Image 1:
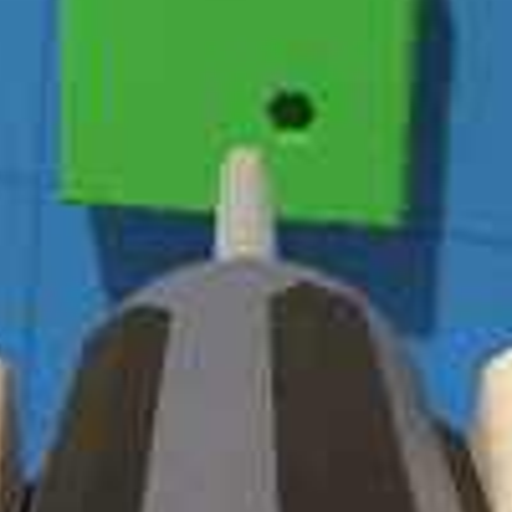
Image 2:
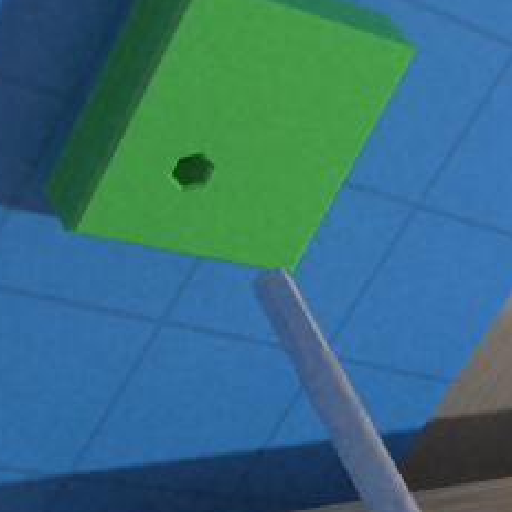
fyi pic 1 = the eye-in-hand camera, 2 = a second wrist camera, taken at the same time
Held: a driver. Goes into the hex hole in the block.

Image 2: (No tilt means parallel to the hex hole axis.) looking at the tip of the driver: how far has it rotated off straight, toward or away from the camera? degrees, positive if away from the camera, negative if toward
-9°

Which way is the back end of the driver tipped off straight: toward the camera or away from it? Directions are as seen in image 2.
The back end is tipped away from the camera.
